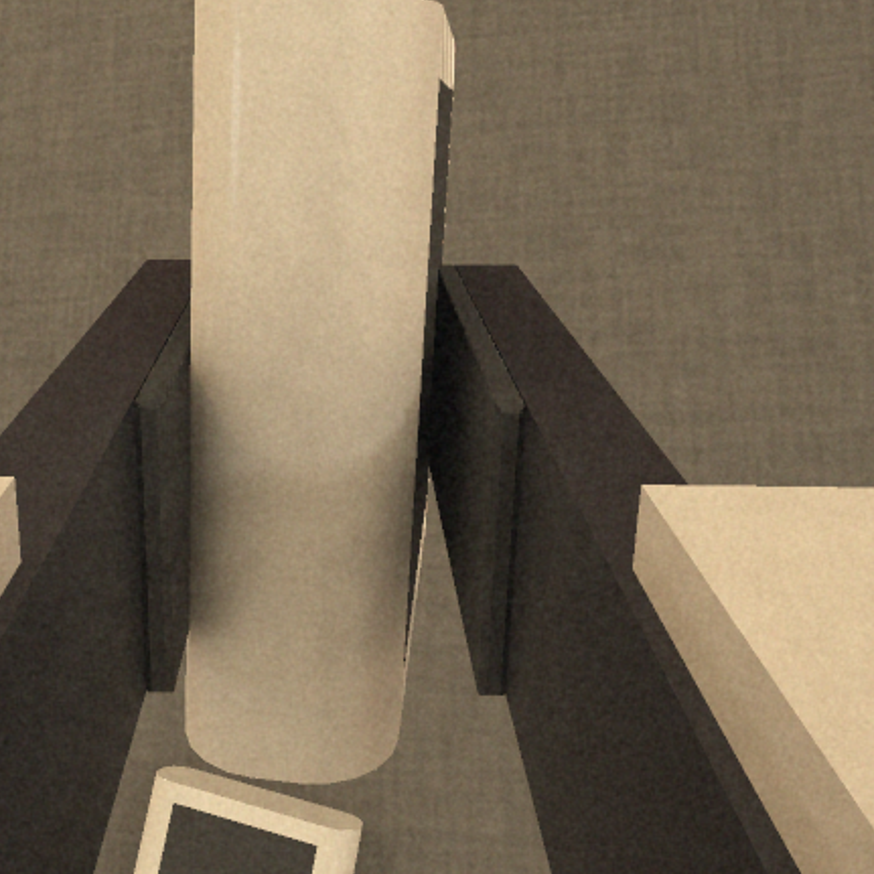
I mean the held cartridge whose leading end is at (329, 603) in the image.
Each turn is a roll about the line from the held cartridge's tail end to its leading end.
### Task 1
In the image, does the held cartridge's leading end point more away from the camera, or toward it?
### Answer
away

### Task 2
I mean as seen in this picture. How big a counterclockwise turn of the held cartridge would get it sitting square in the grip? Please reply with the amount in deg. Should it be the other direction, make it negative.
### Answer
8

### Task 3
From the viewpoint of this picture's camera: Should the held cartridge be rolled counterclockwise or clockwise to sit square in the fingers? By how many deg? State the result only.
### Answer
counterclockwise, 8°

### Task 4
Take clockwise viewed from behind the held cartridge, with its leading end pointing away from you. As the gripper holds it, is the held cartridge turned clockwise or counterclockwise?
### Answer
clockwise
